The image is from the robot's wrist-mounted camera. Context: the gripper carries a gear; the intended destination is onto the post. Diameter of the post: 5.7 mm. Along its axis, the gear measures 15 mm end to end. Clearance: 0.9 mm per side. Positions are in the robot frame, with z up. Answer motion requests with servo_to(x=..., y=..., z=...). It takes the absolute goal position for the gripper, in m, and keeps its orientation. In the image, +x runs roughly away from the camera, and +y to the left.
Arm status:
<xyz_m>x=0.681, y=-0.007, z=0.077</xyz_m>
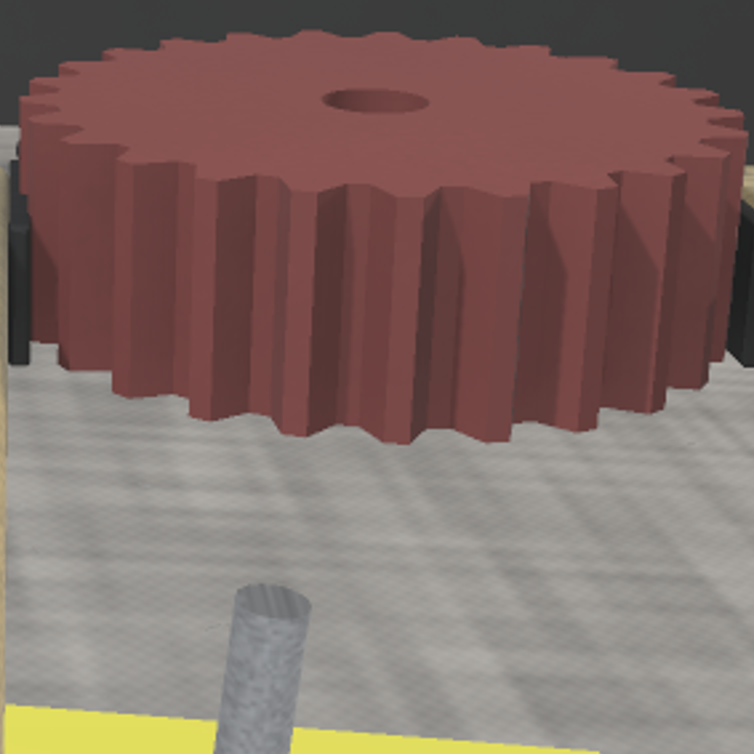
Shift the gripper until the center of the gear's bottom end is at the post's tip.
servo_to(x=0.682, y=-0.004, z=0.053)
